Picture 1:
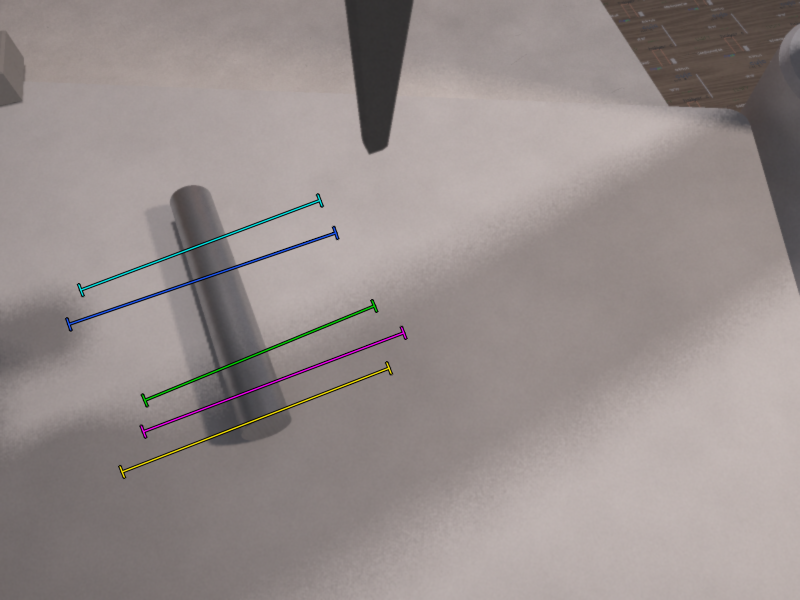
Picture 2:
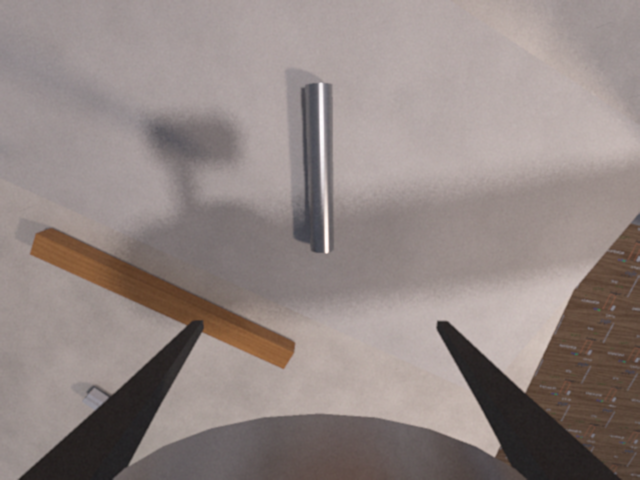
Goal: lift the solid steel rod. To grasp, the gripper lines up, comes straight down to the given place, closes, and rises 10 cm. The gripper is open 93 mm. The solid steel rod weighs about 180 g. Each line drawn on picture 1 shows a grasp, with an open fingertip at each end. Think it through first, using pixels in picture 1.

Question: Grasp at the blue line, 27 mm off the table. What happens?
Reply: Open fingertips: [68, 324] and [335, 232]
Way in: clear.
Between the pads: nothing. They close 11 mm short of it.
Answer: The fingers miss it, and close on air.
